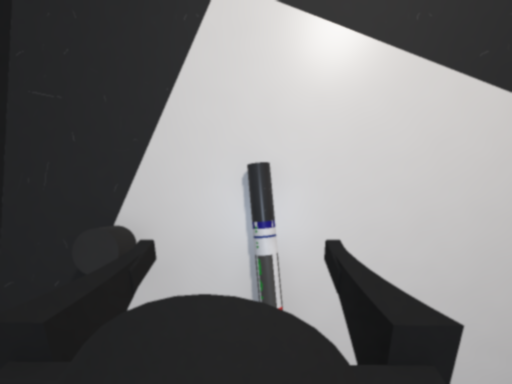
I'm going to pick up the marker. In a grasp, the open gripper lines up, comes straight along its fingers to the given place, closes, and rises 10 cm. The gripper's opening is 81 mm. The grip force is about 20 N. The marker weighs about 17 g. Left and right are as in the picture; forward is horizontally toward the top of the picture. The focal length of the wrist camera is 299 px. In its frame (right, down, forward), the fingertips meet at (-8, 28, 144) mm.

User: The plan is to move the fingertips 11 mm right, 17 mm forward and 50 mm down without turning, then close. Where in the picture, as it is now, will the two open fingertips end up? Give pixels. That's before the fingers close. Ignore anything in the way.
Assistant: (199, 211) and (324, 211)

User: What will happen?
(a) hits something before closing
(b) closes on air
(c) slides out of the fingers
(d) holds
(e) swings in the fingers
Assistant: b
